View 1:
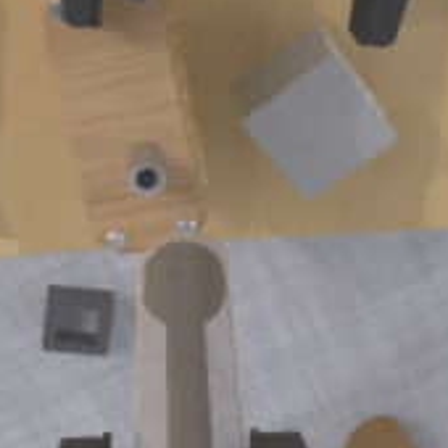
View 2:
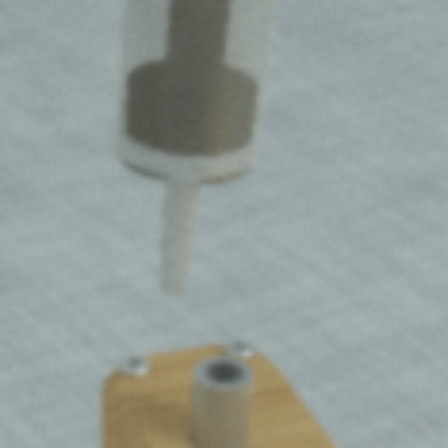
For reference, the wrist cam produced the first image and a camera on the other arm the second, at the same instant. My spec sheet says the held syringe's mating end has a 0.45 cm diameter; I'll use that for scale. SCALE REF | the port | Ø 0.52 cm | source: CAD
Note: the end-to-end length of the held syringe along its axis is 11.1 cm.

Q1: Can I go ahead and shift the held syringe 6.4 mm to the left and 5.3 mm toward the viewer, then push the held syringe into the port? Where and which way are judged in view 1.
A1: No. Swing the held syringe's rear end 2 deg to the right, pivoting on its leading end. Then make that move, and push it straight in.
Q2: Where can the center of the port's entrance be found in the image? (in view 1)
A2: (147, 179)
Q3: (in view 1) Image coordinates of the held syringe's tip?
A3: (181, 220)
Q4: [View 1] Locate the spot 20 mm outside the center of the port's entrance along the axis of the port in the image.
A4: (150, 223)
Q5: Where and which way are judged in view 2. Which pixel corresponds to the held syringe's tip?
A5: (172, 289)
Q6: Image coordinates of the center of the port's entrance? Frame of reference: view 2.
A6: (223, 372)
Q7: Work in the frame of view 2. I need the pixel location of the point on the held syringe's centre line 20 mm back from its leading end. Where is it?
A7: (186, 146)
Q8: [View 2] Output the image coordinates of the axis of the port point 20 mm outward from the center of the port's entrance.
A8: (235, 238)
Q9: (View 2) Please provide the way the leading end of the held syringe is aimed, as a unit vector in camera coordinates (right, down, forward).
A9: [-0.05, 0.79, 0.61]
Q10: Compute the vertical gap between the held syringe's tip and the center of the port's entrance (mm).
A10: 10.4
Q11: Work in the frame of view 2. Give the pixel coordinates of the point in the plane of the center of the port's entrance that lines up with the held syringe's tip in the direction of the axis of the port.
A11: (168, 355)
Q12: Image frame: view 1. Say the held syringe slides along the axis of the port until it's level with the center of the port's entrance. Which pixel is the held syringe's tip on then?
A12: (178, 198)
